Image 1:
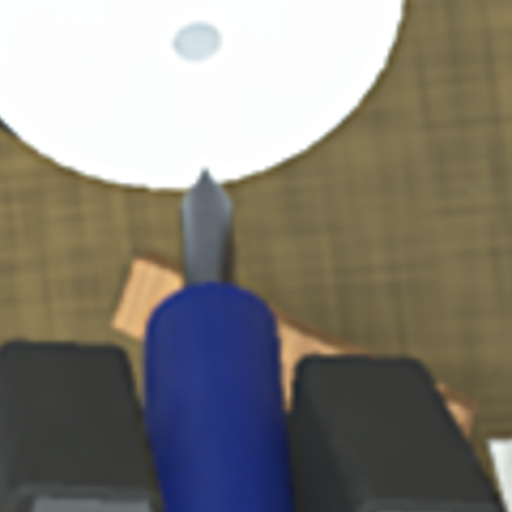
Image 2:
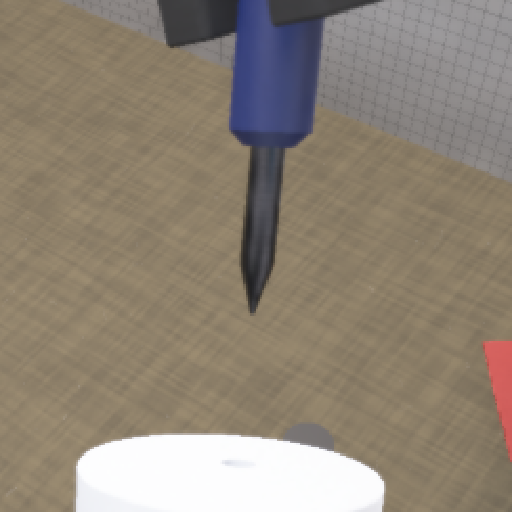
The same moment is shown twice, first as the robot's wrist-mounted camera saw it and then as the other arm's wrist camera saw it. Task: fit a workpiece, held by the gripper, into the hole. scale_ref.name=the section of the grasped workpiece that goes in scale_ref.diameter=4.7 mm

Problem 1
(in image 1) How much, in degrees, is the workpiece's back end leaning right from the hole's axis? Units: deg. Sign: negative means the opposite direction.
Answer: -4.0
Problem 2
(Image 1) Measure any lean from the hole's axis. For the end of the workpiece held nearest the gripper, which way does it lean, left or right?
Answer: left
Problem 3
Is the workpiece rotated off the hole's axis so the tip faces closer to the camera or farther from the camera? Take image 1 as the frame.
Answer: farther
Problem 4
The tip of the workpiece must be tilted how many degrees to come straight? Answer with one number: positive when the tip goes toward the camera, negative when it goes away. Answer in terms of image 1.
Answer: +3.5°
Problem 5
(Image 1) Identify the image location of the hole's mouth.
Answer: [197, 42]
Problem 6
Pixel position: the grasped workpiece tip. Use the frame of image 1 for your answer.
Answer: [204, 167]
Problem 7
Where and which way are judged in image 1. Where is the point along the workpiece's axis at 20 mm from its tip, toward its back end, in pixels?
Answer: [210, 302]
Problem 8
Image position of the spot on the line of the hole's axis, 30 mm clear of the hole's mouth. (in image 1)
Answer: [230, 227]
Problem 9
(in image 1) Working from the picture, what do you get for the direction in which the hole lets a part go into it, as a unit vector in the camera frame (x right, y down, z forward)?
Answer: [0.01, -0.57, 0.82]
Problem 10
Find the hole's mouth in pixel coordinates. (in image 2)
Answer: [238, 463]
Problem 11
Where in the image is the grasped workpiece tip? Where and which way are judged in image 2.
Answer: [252, 314]
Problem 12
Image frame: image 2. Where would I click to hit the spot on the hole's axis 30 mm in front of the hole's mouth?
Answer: [253, 257]
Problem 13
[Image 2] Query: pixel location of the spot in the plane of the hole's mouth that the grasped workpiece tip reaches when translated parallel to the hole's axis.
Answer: [240, 466]
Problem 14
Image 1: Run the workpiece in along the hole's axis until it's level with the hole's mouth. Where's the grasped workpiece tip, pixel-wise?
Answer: [182, 34]
